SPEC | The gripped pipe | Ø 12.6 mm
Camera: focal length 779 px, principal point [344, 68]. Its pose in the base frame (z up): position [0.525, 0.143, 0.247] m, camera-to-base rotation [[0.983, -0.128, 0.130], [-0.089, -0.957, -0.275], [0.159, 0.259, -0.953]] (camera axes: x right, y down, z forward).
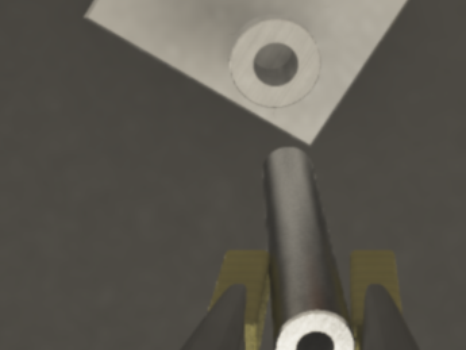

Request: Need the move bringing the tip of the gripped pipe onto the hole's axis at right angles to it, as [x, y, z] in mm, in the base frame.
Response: [2.0, 16.2, 0.0]
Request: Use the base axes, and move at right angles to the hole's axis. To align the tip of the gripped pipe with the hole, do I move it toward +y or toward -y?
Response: +y
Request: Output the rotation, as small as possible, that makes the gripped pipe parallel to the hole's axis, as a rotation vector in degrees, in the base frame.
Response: [1, 2, 0]
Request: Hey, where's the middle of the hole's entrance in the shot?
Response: [275, 64]
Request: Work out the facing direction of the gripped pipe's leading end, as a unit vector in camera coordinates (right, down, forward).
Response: [-0.13, -0.24, 0.96]
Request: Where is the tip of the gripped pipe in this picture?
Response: [287, 171]
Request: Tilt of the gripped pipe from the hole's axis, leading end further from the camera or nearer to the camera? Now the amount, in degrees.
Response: 2 degrees further
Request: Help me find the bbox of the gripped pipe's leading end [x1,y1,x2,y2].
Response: [262, 147, 313, 195]
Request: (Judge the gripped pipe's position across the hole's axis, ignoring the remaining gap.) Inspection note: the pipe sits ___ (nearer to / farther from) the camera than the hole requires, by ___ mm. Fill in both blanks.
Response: Farther from, 15.8 mm
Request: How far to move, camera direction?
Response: 15.8 mm toward the camera.
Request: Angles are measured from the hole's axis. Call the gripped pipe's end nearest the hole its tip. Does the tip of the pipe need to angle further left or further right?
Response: Further left
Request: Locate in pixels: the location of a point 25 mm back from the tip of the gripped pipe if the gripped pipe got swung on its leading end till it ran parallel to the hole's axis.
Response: [298, 216]
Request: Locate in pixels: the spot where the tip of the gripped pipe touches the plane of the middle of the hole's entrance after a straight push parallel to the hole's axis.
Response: [275, 118]
